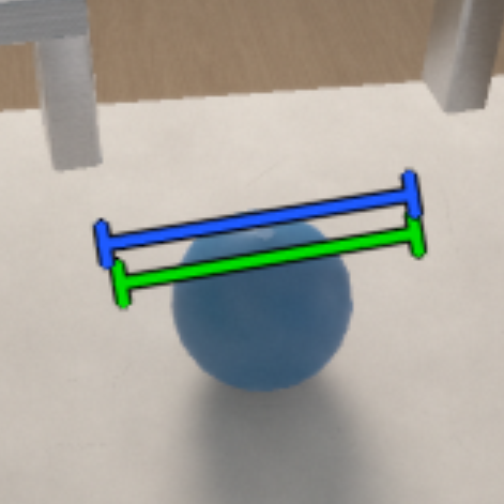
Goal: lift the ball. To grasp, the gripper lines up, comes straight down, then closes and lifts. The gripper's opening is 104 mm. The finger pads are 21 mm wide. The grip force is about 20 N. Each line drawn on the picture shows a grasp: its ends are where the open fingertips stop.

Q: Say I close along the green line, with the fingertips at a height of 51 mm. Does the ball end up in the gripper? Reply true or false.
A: false
